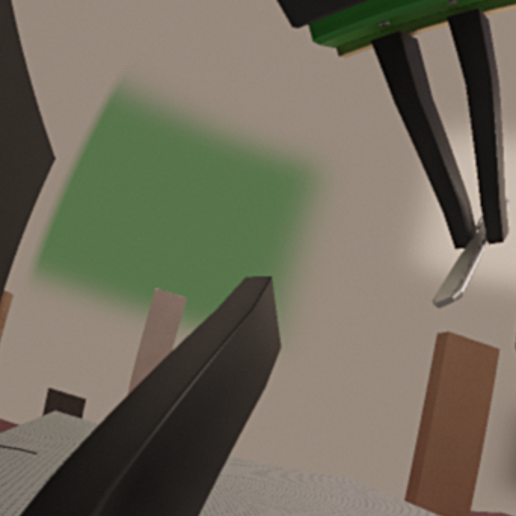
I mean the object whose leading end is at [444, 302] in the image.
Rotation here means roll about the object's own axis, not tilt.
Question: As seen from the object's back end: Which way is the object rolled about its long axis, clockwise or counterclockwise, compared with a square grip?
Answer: Clockwise
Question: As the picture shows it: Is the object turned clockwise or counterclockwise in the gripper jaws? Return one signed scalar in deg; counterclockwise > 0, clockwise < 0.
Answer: 17
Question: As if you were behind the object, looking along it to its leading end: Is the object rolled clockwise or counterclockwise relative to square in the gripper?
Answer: Clockwise
